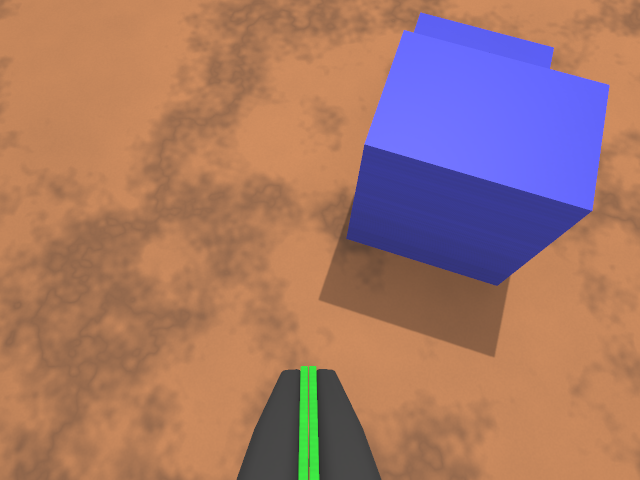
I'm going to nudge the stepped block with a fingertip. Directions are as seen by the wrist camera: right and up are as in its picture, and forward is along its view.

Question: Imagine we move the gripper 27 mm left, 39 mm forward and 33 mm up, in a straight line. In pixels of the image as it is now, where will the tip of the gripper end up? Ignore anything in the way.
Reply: [225, 241]

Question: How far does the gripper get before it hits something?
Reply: All the way

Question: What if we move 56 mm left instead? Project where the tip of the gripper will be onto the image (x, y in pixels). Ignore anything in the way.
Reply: [71, 384]

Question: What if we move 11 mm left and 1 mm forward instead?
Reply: [263, 383]

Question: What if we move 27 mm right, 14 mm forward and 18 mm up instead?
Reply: [411, 301]

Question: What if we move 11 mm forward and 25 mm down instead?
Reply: [309, 470]

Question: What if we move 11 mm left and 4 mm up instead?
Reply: [260, 369]

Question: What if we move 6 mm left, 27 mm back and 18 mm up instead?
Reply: [271, 330]
